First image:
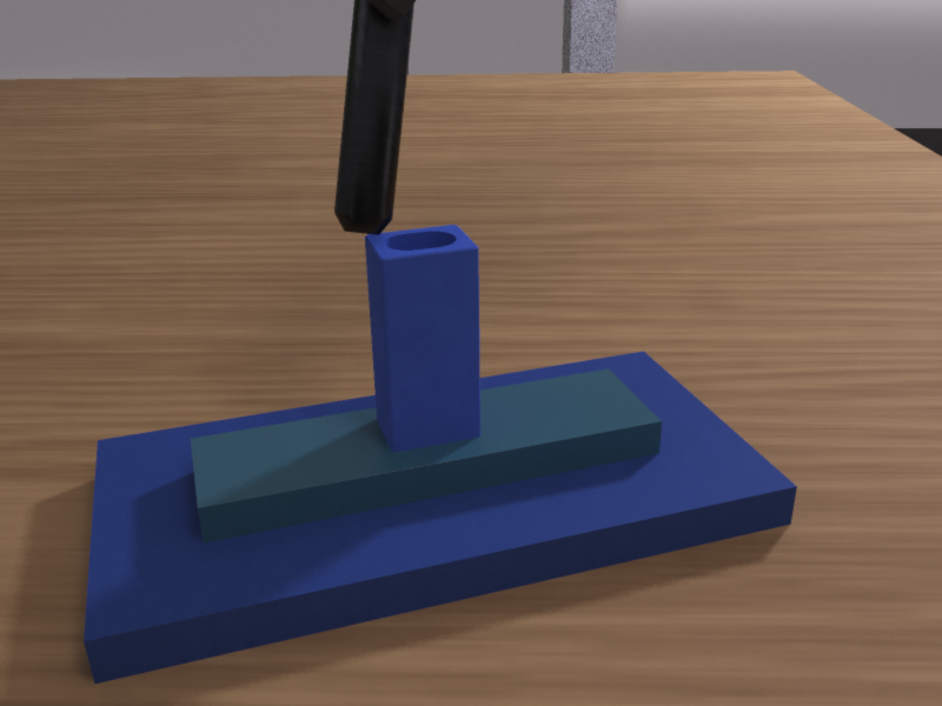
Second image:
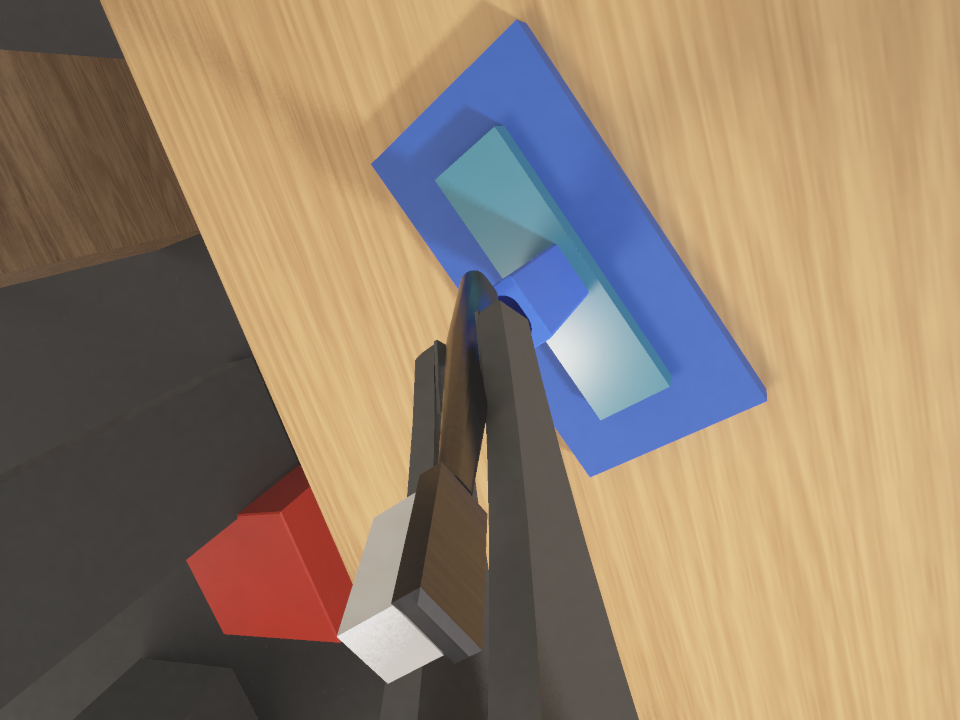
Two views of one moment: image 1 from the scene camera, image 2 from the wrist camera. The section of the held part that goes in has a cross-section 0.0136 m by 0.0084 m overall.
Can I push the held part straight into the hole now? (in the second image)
No. Tilt the held part's rear end 20.5° left, pivoting on its leading end. Twist it 2.1° counterclockwise, as seen from its rear end. Shift the held part 8.6 mm right and 11.0 mm down in the image. Then guide it straight in.
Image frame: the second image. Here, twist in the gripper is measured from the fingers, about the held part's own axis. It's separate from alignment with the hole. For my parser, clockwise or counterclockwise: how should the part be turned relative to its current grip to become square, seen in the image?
counterclockwise
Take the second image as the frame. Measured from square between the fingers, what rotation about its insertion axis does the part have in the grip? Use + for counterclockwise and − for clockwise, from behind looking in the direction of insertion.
-4.3°
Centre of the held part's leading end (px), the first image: [361, 233]
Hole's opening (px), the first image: [420, 240]
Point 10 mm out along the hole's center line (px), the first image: [418, 199]
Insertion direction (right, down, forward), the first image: [0.01, 0.90, 0.44]
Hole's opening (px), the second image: [508, 320]
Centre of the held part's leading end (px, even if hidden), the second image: [479, 286]
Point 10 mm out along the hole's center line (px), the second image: [497, 330]
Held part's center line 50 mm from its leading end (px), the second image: [472, 346]
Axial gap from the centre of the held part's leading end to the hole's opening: 3.5 mm
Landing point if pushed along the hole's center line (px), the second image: [483, 284]
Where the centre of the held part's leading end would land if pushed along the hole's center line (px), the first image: [362, 247]
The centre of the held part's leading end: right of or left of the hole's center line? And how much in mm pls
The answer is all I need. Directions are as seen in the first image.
Left, 13.7 mm
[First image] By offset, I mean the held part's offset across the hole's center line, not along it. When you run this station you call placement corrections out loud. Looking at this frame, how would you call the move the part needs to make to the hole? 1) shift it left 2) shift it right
2
